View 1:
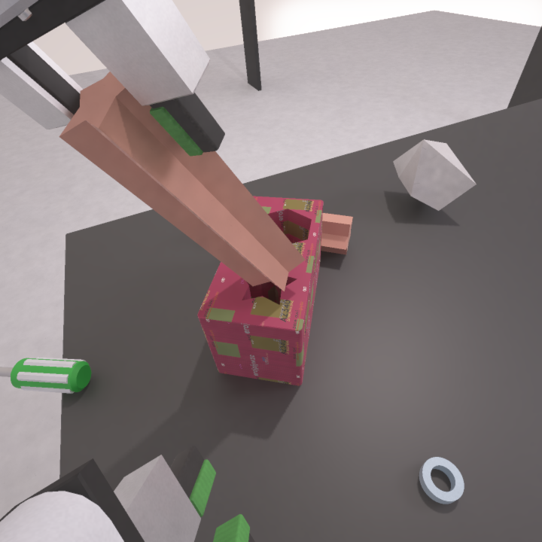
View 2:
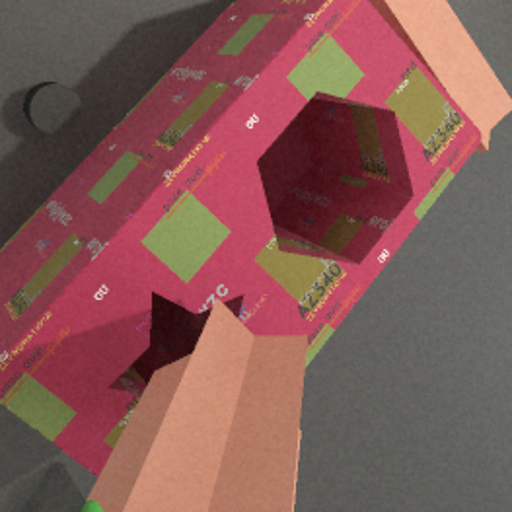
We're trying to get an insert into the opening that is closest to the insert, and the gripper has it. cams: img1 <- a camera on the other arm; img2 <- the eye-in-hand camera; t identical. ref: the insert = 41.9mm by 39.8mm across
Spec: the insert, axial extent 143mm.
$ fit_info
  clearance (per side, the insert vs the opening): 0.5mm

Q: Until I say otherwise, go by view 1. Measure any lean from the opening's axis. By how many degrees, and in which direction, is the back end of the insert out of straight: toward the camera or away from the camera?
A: 14°, toward the camera
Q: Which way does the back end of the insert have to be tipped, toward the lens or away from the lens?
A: Away from the lens
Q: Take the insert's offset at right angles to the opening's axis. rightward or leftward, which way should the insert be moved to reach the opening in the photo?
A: leftward
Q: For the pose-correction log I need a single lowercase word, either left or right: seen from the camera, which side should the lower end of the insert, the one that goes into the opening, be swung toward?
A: left
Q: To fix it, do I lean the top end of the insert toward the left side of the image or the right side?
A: Right side
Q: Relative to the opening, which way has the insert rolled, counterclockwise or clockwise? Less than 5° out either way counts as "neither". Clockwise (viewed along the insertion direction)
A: clockwise
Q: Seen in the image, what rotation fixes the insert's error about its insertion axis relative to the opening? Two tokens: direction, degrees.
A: anticlockwise 13
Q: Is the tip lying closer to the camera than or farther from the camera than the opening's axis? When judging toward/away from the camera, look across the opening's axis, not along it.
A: farther
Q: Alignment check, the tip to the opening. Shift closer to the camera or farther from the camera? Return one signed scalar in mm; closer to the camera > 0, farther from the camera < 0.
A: 2.8
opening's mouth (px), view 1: (266, 283)
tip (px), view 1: (276, 265)
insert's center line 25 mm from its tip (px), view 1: (259, 248)
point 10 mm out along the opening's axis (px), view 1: (265, 273)
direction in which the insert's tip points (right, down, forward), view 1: [0.45, 0.42, 0.79]
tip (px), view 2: (237, 378)
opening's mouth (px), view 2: (189, 360)
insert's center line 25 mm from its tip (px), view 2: (225, 418)
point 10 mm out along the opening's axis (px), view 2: (201, 372)
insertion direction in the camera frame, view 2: [-0.44, -0.02, 0.90]
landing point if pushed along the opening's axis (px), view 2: (218, 360)
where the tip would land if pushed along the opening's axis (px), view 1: (277, 279)
